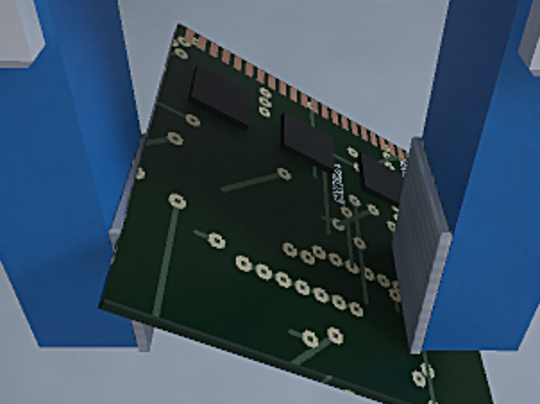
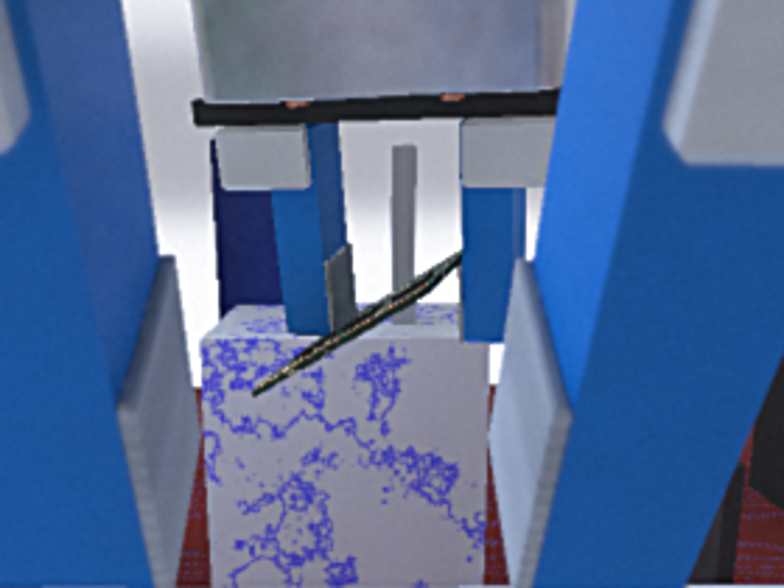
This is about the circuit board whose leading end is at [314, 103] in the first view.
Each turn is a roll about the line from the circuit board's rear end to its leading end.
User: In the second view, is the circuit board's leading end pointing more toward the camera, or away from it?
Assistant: toward

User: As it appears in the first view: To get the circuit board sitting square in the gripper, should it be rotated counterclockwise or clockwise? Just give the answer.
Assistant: counterclockwise
